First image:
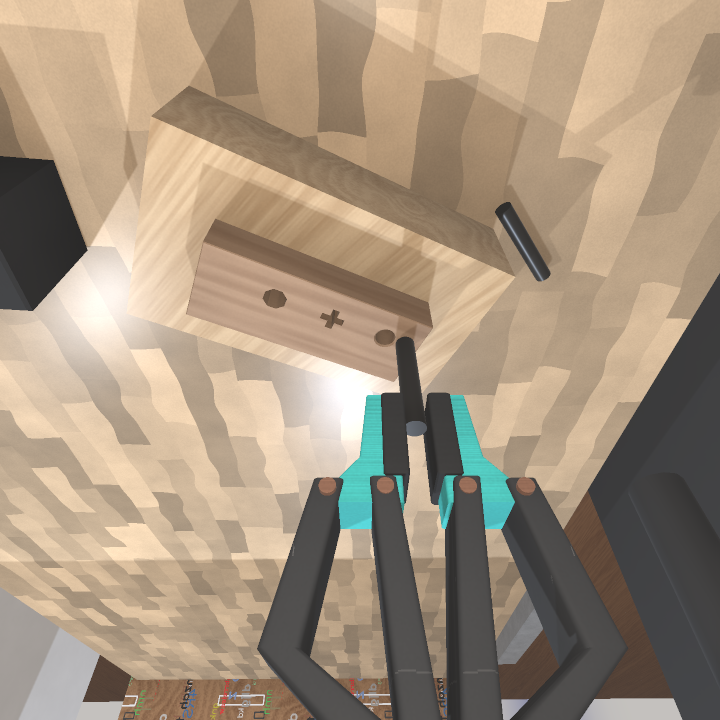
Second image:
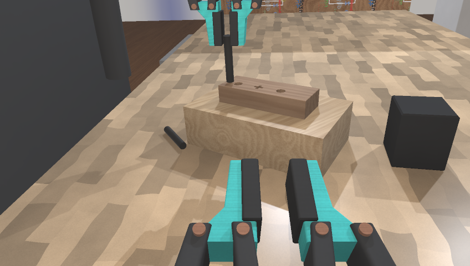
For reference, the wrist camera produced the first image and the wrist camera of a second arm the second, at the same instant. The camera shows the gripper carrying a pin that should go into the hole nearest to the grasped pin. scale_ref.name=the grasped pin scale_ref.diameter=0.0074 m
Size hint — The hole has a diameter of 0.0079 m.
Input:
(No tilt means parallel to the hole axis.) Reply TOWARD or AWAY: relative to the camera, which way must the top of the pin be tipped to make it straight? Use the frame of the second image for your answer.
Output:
AWAY
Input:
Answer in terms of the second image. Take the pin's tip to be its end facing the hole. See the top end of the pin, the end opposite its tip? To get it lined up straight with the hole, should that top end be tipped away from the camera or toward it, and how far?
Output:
Away from the camera, 3.1 degrees.
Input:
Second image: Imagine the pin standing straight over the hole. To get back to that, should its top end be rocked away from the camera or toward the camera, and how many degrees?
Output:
Away from the camera, 3.1 degrees.
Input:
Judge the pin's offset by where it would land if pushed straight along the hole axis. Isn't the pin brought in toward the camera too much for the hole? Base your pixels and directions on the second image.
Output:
No
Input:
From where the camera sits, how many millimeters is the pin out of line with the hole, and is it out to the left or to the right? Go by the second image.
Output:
7.3 mm, to the left
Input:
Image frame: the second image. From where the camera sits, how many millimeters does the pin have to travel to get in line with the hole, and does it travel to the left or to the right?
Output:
7.3 mm, to the right
